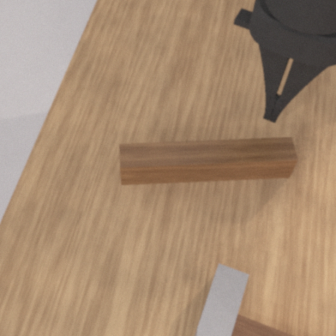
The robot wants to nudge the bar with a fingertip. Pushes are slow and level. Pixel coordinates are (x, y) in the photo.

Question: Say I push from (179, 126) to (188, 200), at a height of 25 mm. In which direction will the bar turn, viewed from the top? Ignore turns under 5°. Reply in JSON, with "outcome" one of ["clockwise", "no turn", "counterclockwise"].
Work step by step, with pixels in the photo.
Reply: In the photo, it goes mostly down.
The center of mass is at (205, 161). Projected to the push's height, it's at (207, 155).
The push's line passes left of the center of mass.
Pushing down, left of the center of mass, turns it counterclockwise.
Answer: {"outcome": "counterclockwise"}
